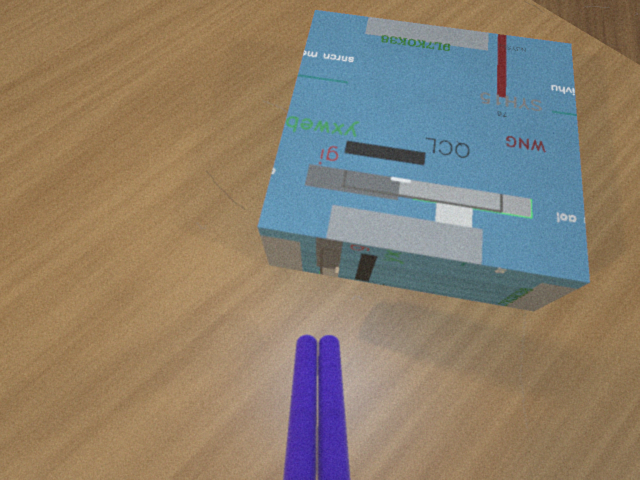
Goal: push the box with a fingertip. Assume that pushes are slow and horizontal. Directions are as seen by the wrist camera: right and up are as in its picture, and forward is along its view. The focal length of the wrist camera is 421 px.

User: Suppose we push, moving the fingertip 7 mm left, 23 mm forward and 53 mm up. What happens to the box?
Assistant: It slides, and turns clockwise by about 25° (seen from above).
